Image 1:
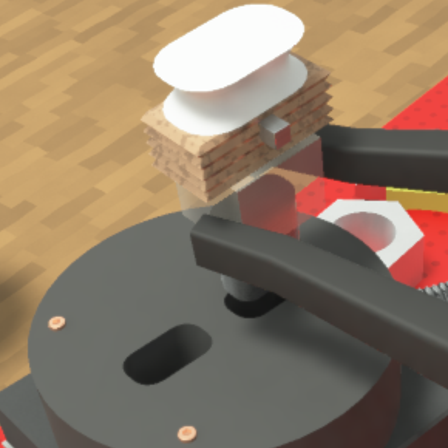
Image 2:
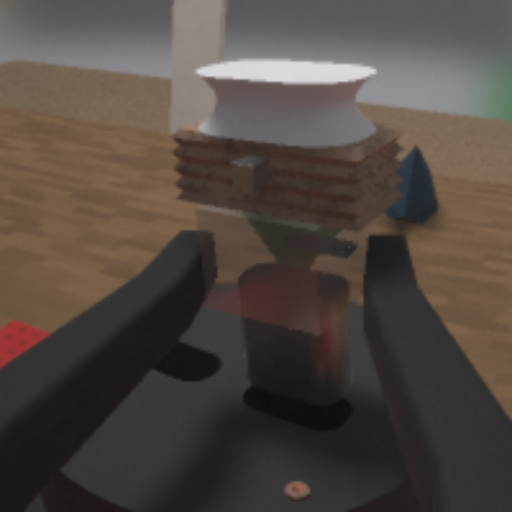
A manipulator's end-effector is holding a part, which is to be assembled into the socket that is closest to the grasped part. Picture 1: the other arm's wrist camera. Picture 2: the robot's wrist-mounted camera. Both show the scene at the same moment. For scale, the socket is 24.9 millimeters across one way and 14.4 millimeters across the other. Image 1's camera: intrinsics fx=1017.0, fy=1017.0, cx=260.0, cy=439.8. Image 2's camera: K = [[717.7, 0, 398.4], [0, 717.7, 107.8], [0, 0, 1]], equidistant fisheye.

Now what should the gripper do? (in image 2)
Swing the part's top 4° right, pivoting on its tip. Then push it straight in.

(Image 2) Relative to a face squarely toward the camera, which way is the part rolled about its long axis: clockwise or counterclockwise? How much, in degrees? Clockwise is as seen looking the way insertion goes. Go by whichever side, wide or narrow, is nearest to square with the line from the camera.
Clockwise, 31°

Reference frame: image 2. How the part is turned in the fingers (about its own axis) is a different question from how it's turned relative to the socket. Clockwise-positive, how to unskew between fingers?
-22°

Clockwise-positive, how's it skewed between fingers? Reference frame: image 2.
+22°

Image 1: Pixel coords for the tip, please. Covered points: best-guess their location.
(263, 274)

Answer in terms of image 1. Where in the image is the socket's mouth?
(266, 290)

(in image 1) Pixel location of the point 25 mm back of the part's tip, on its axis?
(252, 202)

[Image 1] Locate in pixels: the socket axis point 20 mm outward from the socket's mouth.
(259, 231)

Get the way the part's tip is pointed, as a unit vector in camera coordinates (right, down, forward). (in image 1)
[0.11, 0.60, 0.79]

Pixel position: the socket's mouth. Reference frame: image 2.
(297, 403)

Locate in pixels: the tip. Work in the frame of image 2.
(299, 382)

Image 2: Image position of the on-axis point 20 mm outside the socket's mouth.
(298, 326)

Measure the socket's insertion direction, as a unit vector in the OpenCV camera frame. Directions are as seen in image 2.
[-0.08, 0.98, 0.20]

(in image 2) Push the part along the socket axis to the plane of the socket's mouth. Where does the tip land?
(298, 401)

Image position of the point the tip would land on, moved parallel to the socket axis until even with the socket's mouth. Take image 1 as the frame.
(264, 289)

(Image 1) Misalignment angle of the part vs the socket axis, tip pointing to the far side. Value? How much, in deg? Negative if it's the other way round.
4

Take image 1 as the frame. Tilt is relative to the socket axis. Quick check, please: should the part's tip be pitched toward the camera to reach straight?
Yes
